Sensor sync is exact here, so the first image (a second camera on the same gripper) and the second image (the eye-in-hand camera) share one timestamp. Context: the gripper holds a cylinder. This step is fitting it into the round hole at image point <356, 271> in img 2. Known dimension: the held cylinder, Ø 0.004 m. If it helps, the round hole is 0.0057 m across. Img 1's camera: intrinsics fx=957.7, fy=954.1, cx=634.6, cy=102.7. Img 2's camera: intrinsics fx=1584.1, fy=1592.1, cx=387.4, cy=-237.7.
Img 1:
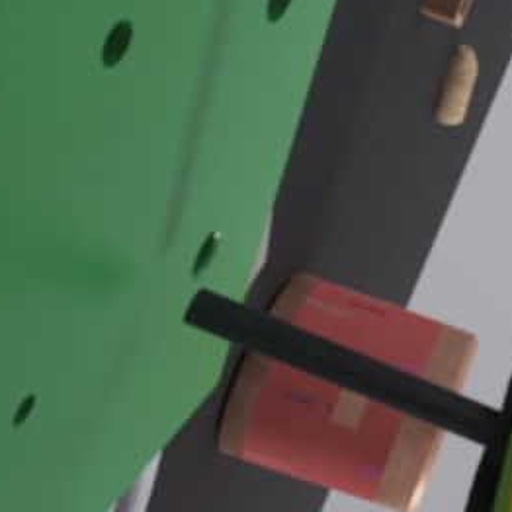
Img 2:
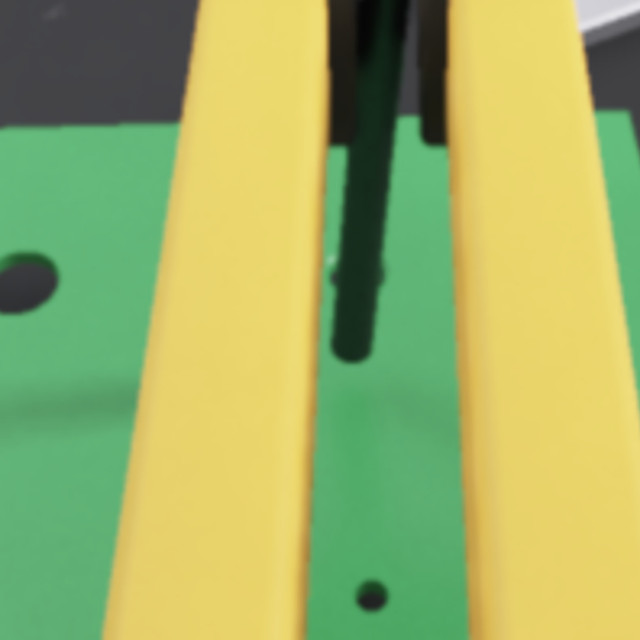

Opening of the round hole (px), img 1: (206, 254)
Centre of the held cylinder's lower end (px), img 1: (193, 305)
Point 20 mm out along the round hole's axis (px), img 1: (368, 311)
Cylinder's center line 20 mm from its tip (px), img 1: (370, 378)
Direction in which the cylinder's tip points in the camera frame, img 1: [-0.91, -0.41, -0.08]
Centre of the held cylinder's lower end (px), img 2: (351, 345)
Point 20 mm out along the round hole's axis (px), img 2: (357, 124)
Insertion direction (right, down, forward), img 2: [-0.01, 0.85, 0.52]
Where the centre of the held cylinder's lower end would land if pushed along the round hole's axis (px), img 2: (351, 375)
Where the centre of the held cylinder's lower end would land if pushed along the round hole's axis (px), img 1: (155, 292)
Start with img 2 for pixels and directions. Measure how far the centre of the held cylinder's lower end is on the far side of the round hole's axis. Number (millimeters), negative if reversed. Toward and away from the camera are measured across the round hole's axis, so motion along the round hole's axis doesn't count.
-12
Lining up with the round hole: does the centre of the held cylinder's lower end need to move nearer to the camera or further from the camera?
Further
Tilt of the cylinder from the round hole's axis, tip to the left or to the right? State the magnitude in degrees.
Left, 4 deg
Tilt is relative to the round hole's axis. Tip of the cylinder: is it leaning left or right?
Left.
